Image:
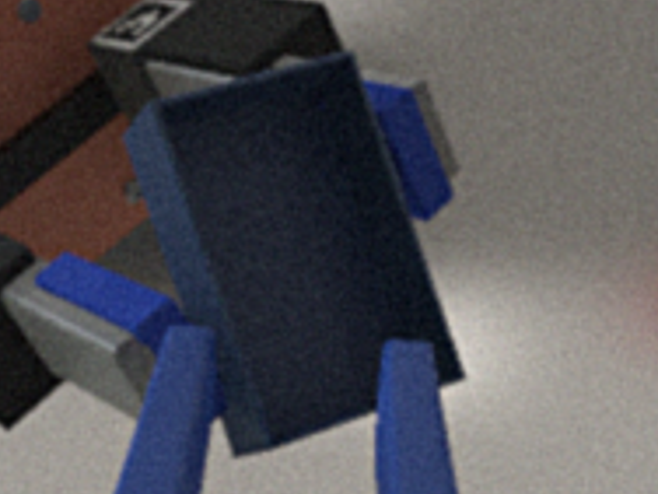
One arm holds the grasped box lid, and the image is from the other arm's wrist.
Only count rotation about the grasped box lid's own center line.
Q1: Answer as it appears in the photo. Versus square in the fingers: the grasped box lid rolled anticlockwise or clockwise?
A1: Clockwise

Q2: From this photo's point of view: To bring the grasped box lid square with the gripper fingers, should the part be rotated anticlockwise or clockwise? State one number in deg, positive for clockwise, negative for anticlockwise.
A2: -23

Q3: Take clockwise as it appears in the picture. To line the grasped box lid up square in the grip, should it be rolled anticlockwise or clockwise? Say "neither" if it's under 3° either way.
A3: Anticlockwise
